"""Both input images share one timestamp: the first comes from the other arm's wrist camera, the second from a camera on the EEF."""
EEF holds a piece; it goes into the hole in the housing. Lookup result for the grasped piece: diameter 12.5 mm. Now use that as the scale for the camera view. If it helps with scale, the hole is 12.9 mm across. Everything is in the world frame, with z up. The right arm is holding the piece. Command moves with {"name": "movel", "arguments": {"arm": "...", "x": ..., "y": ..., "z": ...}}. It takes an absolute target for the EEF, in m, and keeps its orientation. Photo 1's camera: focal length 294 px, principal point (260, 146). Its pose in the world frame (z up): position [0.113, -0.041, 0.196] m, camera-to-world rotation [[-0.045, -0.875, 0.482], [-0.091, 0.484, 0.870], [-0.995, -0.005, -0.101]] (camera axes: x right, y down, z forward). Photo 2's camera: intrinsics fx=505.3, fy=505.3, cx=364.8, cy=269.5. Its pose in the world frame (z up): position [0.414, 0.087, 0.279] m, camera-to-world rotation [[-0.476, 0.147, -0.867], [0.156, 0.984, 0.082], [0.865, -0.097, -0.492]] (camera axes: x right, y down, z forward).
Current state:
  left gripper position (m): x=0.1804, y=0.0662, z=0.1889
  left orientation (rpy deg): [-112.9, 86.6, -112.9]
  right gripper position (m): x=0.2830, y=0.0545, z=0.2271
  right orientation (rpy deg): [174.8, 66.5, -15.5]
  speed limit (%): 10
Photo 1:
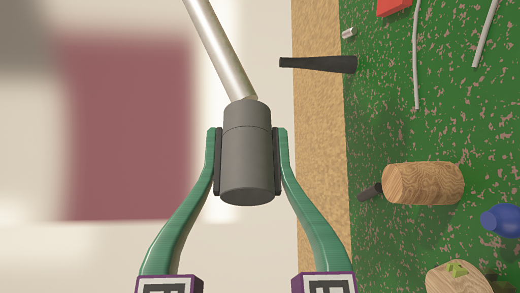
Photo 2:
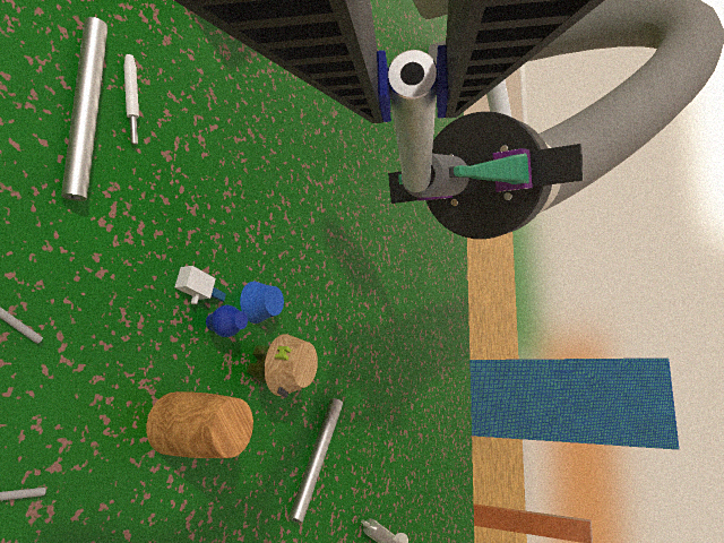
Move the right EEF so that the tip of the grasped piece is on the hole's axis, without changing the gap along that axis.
{"name": "movel", "arguments": {"arm": "right", "x": 0.2830, "y": 0.0526, "z": 0.2266}}
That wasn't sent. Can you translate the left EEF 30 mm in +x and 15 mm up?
{"name": "movel", "arguments": {"arm": "left", "x": 0.2104, "y": 0.0662, "z": 0.2039}}
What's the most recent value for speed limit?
10%
